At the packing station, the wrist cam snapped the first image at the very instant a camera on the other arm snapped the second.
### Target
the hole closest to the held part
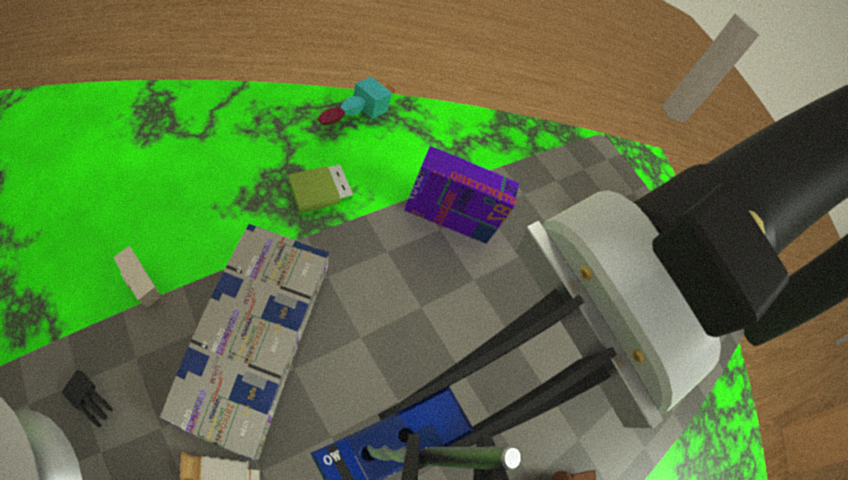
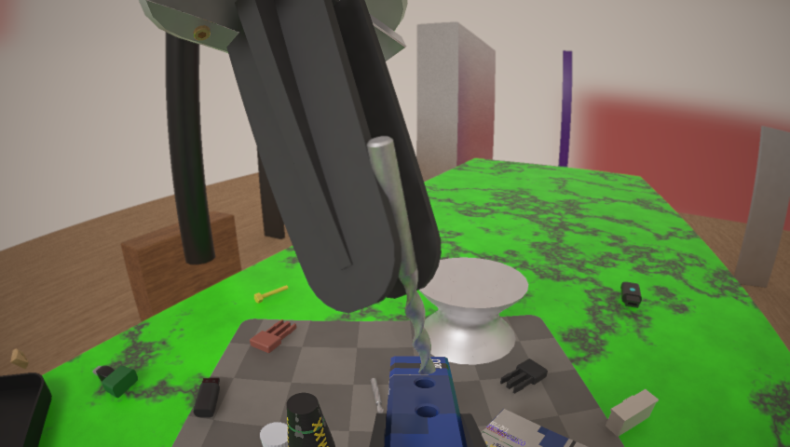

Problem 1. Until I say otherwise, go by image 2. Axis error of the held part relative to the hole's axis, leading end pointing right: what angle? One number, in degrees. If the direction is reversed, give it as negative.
9

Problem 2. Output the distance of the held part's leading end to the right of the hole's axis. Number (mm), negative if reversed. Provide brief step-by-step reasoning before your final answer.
Leading end at (427, 371), hole at (424, 382)
Gap along the axis ≈ 4.4 mm
Pushed straight in, it lands at (426, 385)
Its miss has a component of 1.8 px right
Scale that way ≈ 3.7 px/mm
Offset = 1.8 / 3.7 = 0.5 mm
So: 0.5

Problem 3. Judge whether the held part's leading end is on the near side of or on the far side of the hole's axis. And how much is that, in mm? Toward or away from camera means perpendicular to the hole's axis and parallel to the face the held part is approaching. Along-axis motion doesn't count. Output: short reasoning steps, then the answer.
Leading end at (427, 371), hole at (424, 382)
Gap along the axis ≈ 4.4 mm
Pushed straight in, it lands at (426, 385)
Its miss has a component of 2.7 px to the near side
Scale that way ≈ 1.88 px/mm
Offset = 2.7 / 1.88 = 1.4 mm
So: Near side, 1.4 mm

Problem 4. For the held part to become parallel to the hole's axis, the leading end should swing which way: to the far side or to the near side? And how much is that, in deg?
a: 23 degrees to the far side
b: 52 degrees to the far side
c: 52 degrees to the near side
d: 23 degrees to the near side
d
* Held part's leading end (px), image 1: (371, 451)
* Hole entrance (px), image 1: (368, 453)
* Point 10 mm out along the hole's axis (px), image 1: (367, 455)
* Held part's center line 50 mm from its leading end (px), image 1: (470, 457)
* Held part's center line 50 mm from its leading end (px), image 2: (392, 204)
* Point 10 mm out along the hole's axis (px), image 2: (426, 350)
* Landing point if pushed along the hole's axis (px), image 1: (372, 450)

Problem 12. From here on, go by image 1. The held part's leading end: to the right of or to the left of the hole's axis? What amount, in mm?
Right, 1.1 mm
